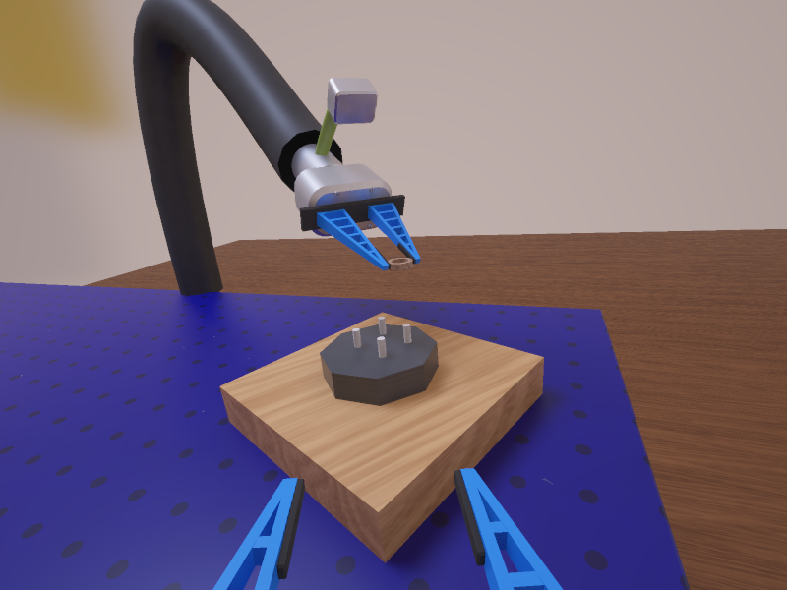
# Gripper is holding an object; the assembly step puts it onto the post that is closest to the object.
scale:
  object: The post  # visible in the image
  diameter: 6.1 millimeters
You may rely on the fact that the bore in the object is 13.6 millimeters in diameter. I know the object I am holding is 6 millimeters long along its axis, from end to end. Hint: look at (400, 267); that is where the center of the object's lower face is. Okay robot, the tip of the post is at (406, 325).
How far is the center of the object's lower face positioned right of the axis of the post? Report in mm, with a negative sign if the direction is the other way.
-1.1
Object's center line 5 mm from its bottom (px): (399, 261)
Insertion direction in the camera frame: [0.09, 0.94, 0.32]
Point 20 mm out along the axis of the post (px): (404, 302)
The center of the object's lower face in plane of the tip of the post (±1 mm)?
No
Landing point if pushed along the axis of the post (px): (405, 325)
